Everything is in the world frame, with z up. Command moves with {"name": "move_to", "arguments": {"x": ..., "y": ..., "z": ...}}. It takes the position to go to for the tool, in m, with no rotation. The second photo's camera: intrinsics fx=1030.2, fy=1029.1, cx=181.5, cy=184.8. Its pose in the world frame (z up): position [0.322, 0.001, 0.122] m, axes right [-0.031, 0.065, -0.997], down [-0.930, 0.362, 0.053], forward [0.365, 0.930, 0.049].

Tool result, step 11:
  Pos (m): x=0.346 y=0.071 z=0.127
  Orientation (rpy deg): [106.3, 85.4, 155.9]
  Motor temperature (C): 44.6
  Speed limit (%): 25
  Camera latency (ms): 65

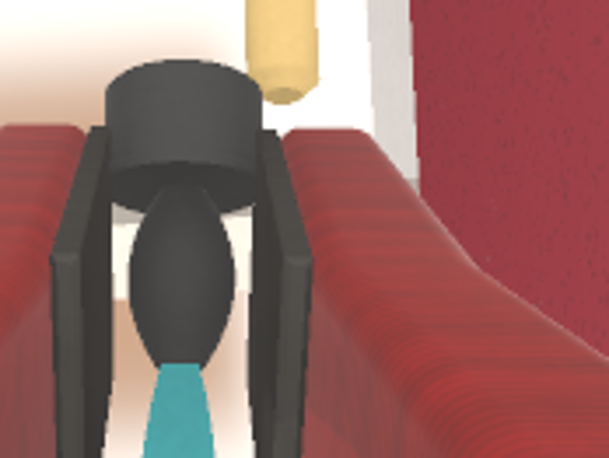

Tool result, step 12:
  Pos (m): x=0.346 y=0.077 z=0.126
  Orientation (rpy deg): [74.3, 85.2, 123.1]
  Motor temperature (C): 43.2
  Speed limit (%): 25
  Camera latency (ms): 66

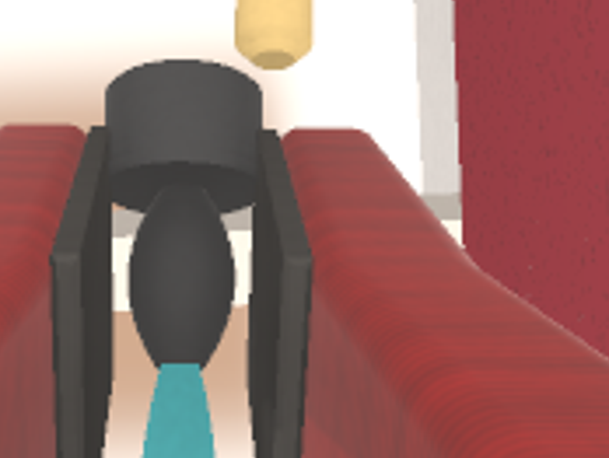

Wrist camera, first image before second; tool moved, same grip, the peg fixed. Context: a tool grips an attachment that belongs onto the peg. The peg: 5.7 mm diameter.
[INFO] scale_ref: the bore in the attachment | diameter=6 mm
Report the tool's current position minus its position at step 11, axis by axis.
x=0.000 y=0.006 z=-0.001

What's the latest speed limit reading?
25%

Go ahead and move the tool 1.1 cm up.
{"name": "move_to", "arguments": {"x": 0.346, "y": 0.077, "z": 0.137}}
